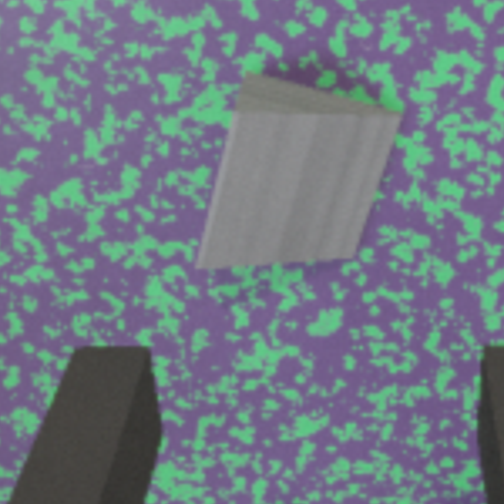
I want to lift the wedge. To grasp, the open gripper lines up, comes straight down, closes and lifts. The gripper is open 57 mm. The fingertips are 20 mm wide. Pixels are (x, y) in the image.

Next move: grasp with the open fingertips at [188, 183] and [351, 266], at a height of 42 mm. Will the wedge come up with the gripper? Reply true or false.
false
